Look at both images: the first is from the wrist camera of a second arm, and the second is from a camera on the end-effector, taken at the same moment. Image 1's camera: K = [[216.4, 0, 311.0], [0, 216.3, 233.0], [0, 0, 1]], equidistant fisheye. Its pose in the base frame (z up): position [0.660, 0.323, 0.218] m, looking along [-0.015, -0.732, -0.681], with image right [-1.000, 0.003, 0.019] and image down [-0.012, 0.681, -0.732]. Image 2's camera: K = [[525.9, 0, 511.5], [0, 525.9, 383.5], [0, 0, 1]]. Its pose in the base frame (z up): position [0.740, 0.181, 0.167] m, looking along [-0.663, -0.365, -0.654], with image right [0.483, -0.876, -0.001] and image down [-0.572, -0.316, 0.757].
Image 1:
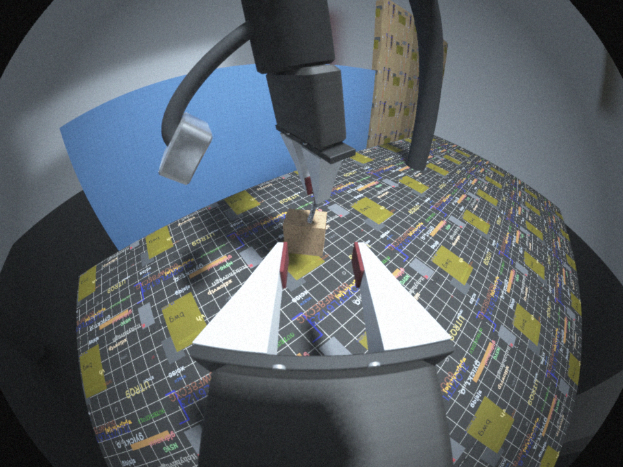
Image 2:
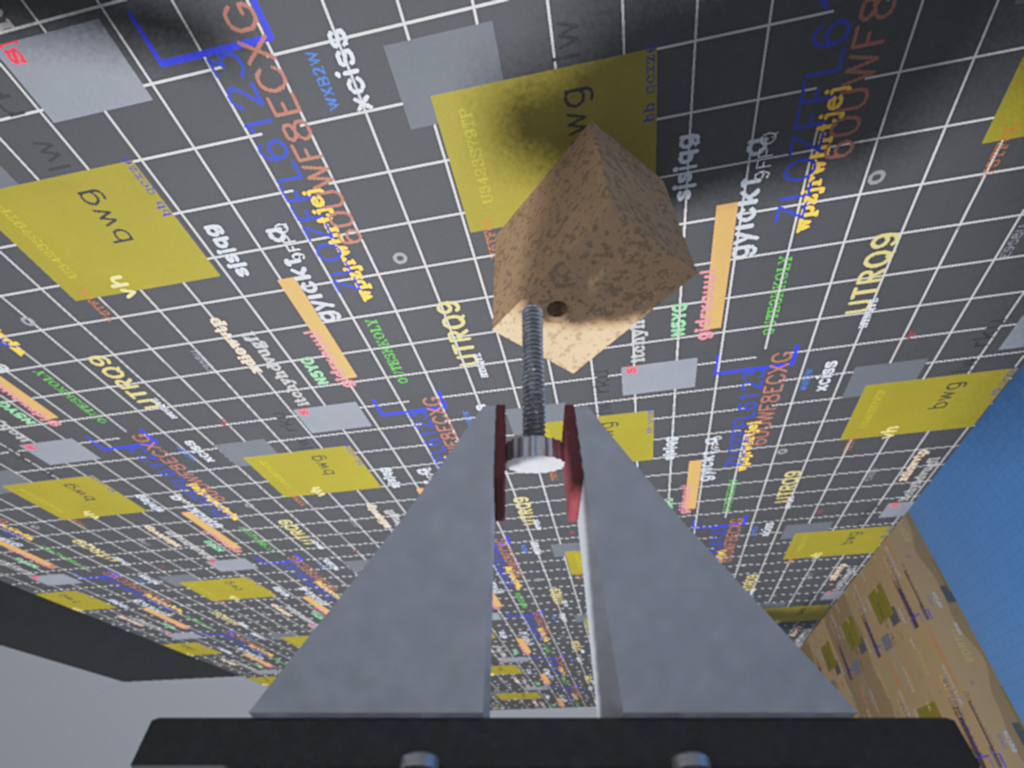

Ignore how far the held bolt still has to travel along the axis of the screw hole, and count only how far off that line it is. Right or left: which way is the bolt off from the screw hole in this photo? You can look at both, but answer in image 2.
It's off to the left.

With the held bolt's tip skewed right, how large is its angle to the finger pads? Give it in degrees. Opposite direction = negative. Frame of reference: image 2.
0

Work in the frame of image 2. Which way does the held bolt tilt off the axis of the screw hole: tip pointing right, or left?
Right

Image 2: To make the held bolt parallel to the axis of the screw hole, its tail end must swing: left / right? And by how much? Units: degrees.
Right, 2 deg

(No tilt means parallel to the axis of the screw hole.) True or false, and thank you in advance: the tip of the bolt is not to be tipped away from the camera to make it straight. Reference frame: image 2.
False

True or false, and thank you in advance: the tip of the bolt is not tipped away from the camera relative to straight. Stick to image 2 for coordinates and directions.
True

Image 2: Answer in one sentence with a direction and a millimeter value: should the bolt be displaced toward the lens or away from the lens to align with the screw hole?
It should be displaced 8 mm away from the lens.
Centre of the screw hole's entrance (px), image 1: [311, 221]
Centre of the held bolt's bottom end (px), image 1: [309, 221]
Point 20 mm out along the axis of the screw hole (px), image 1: [311, 207]
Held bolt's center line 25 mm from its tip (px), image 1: [315, 203]
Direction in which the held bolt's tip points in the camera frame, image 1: [-0.26, 0.79, 0.56]
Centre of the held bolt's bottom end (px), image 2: [532, 310]
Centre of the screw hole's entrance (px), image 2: [557, 312]
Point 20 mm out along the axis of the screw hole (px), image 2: [561, 362]
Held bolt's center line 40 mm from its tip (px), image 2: [534, 450]
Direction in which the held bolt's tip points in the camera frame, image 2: [0.00, -0.91, 0.42]
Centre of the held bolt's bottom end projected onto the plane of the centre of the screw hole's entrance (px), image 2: [531, 292]
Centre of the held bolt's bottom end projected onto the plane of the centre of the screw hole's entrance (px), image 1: [309, 226]

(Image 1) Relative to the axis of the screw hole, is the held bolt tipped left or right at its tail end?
Right
